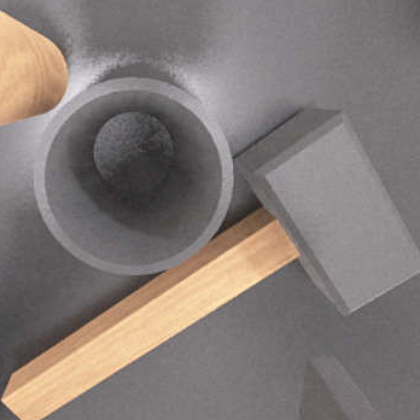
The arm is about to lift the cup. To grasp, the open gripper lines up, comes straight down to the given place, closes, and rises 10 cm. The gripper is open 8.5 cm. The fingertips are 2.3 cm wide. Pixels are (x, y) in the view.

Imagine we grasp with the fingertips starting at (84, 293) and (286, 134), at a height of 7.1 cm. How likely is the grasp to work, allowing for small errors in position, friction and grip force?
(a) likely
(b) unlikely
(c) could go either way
c
